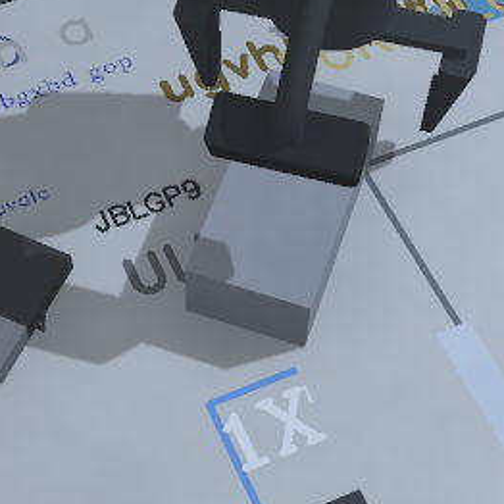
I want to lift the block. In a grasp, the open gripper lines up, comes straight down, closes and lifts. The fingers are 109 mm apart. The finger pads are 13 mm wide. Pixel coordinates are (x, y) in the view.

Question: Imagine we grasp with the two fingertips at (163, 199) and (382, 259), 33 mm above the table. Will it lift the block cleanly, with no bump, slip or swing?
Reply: Yes.
